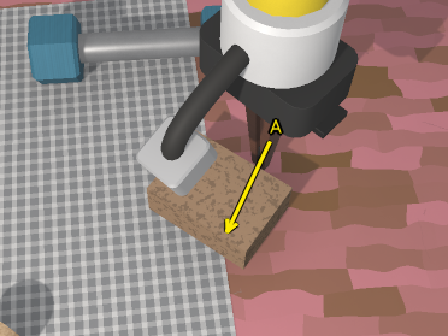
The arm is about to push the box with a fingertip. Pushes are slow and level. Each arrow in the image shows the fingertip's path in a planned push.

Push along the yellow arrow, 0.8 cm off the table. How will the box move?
It slides, and turns clockwise by about 40° (seen from above).
